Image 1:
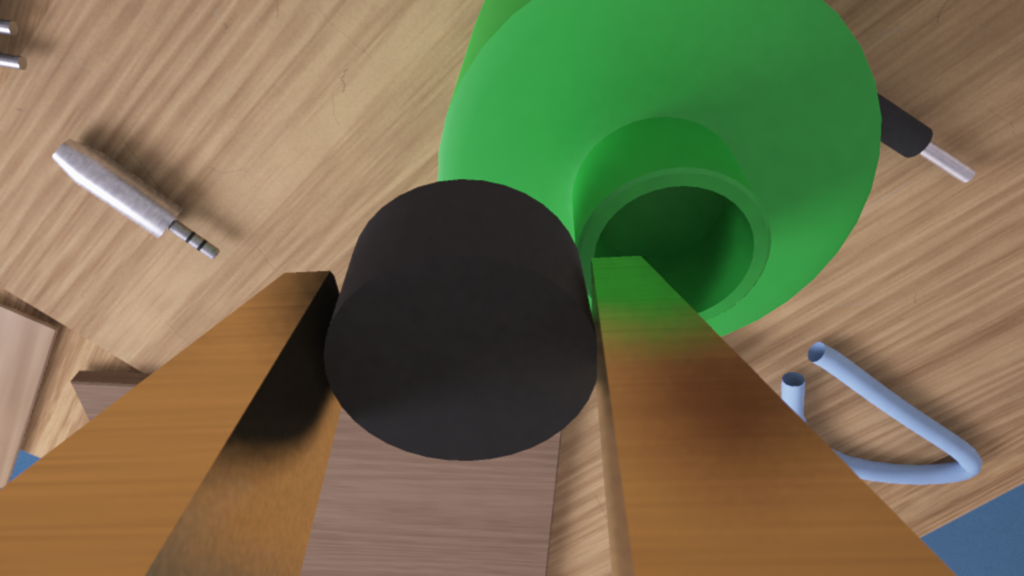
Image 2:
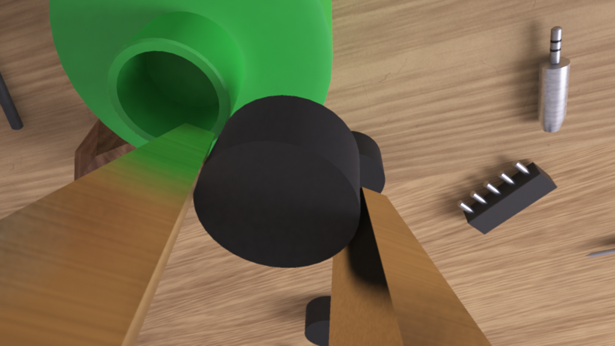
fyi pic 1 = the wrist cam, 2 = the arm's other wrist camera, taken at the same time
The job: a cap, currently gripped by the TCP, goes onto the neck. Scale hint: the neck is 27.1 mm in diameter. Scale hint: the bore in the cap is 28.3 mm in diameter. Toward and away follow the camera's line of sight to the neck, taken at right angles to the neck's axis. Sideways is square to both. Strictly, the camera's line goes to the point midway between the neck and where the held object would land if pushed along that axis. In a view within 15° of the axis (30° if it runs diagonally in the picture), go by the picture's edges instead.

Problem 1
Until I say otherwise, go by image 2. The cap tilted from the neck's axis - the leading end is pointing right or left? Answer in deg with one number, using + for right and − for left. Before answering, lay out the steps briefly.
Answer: Leading end at (288, 159)
10 mm back along its center line: (281, 186)
If it were straight, that would be at (284, 188)
The difference has a component of 3.0 px left
At about 4.8 px/mm, that's 3.0 / 4.8 = 0.6 mm
Its tail end leans asin(0.6 / 10) = 3° that way, so its leading end points right
Answer: 3
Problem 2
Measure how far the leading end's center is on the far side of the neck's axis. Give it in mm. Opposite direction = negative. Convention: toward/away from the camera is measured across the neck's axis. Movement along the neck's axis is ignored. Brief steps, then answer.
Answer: Image 2: leading end at (288, 159), neck at (168, 100)
Image 1: leading end at (467, 282), neck at (673, 257)
Let g be the gap along the axis, d the offset away from image 2's camera, and s the offset to the right in image 2
s ≈ 28.8 mm
In image 2 it looks -3.6 mm out along the axis: 0.57 g + 0.79 d - 0.22 s = -3.6
In image 1 it looks -4.6 mm out along the axis: 0.57 g - 0.79 d - 0.25 s = -4.6
Solving: g = 4.7 mm, d = 0.1 mm
Answer: 0.1
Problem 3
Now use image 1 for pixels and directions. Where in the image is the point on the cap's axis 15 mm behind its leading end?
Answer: (463, 354)
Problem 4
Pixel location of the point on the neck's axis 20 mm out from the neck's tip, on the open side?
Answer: (700, 350)
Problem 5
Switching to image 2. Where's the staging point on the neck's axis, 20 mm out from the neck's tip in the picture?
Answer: (133, 153)
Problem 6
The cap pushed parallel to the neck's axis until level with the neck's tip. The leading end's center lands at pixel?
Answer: (290, 147)
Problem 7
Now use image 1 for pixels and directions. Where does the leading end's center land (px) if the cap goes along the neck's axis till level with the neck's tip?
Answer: (470, 263)
